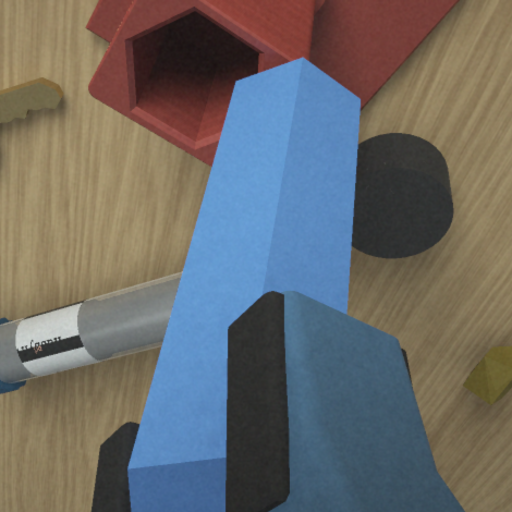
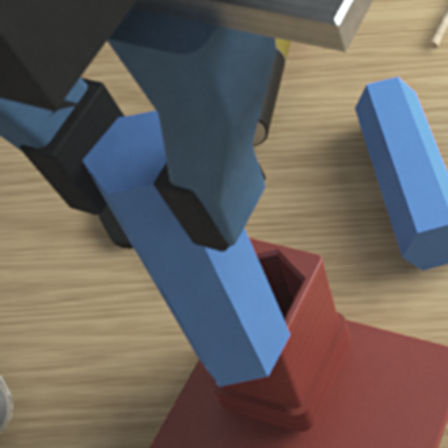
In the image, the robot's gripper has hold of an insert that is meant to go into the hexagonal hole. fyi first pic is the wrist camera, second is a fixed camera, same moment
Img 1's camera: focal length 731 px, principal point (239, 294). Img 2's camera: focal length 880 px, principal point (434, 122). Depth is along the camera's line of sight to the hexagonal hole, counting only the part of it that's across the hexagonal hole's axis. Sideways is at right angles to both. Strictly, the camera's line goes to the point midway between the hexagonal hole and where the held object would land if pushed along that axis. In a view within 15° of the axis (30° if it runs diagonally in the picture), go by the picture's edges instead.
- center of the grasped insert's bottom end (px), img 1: (293, 120)
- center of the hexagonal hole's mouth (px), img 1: (194, 83)
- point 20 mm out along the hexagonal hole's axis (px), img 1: (173, 148)
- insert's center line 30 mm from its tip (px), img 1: (273, 238)
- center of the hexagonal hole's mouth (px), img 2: (256, 288)
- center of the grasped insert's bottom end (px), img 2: (243, 344)
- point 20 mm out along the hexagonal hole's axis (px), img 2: (240, 244)
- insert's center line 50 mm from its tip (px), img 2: (181, 222)
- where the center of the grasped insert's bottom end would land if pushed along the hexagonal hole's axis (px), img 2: (245, 348)
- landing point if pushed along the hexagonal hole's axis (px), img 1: (294, 114)
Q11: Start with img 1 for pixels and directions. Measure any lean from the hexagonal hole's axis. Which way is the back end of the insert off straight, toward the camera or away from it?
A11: Away from the camera, by 3°.
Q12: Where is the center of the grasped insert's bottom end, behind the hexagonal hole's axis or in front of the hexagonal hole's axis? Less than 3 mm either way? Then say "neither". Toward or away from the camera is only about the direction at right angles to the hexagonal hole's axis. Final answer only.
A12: neither
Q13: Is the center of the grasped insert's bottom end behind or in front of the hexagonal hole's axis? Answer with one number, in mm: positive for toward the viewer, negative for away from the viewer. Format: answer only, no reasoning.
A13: -1.4
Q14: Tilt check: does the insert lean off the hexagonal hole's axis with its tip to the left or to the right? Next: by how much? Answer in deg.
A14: right, 1 deg
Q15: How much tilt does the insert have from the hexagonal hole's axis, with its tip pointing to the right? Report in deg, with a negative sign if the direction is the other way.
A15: +1
